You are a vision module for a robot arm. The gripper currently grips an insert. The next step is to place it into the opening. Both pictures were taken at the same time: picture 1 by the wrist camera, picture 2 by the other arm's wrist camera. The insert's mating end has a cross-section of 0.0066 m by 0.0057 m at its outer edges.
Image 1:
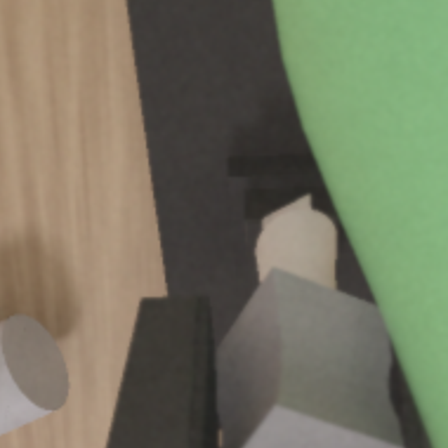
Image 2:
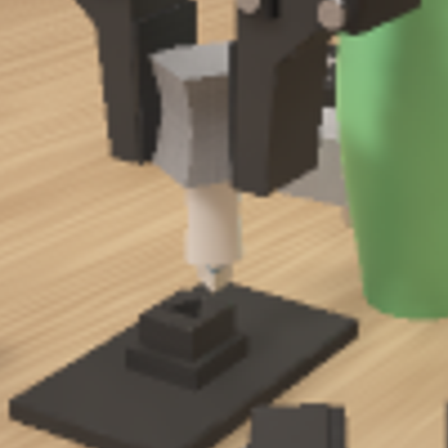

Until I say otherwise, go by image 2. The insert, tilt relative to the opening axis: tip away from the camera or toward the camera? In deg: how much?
0 deg
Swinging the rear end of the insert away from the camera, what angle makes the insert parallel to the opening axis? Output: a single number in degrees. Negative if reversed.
0
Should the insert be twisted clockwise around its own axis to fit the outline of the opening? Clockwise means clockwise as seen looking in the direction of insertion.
no
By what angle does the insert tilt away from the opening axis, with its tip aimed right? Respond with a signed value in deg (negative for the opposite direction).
0
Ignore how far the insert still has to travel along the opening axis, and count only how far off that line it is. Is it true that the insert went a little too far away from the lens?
Yes
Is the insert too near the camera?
No
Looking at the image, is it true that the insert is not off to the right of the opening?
No
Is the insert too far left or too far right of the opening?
right
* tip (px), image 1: (294, 216)
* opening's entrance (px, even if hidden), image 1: (292, 260)
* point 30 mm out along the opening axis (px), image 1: (299, 439)
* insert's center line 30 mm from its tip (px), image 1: (302, 397)
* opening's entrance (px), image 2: (186, 307)
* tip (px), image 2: (215, 283)
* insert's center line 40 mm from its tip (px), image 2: (211, 69)
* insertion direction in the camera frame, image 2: [-0.04, 0.86, 0.52]
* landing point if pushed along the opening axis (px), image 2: (215, 291)
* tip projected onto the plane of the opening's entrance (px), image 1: (294, 207)
